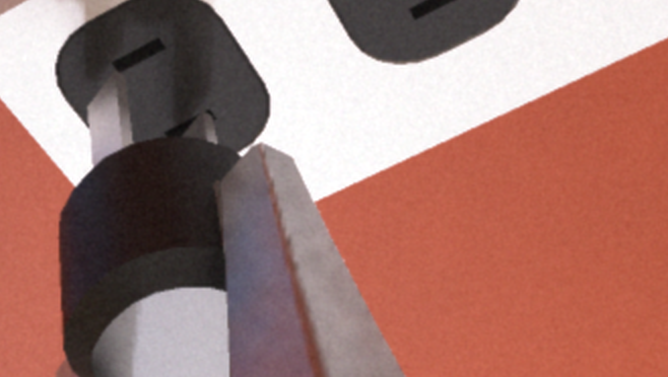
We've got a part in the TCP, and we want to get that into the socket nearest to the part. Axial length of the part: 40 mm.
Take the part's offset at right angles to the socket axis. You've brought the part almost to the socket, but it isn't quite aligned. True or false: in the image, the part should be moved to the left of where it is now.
False
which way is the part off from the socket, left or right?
left
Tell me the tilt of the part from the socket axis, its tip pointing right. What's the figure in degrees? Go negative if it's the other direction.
-1
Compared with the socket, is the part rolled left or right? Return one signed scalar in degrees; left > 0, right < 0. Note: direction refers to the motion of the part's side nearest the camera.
27
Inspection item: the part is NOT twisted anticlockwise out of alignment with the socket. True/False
False
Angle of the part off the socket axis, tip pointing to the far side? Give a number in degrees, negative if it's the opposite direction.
-1
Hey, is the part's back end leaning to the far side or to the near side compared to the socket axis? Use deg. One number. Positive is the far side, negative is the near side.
1
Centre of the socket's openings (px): (164, 91)
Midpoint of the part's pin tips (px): (150, 109)
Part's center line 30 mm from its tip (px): (172, 283)
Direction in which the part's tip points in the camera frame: [-0.07, -0.69, 0.72]
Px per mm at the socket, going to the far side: 6.6
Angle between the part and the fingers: 1 degree
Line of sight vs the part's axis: 38 degrees
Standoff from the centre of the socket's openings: 1.9 mm
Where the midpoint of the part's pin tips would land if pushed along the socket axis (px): (149, 100)
